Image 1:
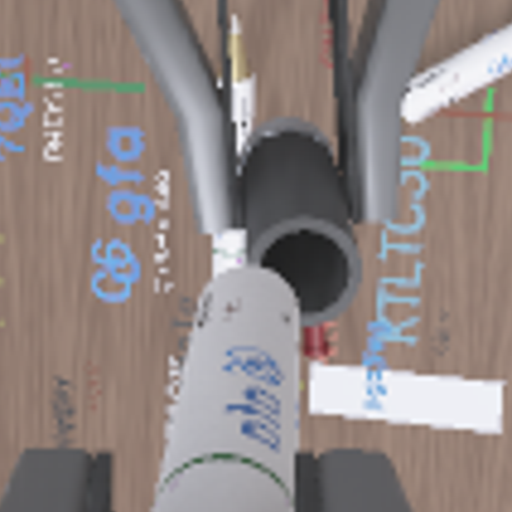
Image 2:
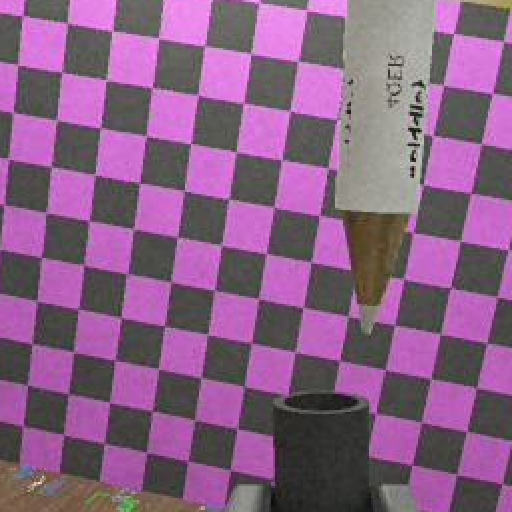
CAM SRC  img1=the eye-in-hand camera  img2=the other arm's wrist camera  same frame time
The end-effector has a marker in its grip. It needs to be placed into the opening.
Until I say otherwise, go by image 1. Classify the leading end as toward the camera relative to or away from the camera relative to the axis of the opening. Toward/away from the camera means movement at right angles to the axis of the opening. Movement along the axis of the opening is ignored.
toward
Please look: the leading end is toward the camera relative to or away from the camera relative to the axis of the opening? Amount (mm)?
6.6 mm toward
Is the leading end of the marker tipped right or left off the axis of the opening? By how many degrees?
3 degrees right
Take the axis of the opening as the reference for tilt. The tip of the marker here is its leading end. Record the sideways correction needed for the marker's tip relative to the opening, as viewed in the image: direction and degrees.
Left, 3°
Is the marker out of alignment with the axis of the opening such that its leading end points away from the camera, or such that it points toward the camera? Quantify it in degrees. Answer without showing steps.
7 degrees away
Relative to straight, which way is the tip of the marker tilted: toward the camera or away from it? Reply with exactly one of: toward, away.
away
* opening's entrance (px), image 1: (303, 272)
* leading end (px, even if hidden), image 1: (253, 270)
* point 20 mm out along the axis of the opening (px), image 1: (313, 332)
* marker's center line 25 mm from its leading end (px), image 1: (246, 329)
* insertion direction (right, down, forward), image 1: [0.03, -0.28, 0.96]
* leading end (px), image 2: (366, 332)
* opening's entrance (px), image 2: (321, 401)
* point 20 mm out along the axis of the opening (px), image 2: (321, 285)
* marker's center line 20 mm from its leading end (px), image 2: (376, 205)
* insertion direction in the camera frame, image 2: [0.00, 0.99, 0.14]
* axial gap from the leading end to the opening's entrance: 12.8 mm
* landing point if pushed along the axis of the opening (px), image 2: (366, 410)
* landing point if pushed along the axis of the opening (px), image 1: (250, 235)
